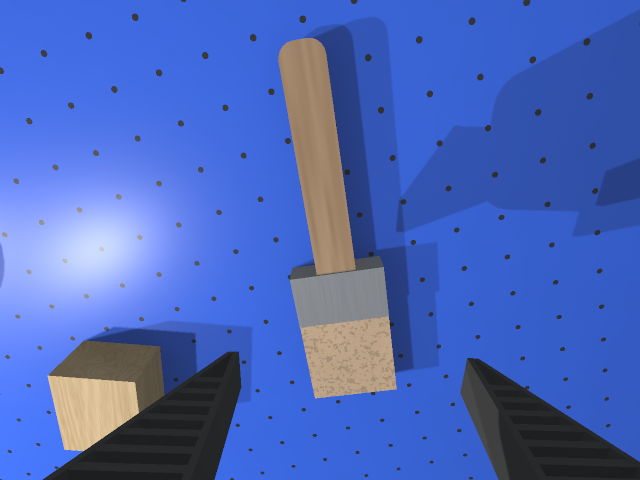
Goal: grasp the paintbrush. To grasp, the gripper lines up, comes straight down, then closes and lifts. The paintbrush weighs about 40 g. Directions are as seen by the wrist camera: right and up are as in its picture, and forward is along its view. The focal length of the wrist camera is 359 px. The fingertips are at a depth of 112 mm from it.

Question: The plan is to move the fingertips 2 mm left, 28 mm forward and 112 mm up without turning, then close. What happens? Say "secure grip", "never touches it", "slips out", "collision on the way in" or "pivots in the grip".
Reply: secure grip

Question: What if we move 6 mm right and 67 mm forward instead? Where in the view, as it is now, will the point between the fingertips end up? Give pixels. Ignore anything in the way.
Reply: (351, 323)

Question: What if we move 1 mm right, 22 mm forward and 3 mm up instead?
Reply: (349, 342)

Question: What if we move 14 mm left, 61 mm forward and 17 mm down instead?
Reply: (311, 362)
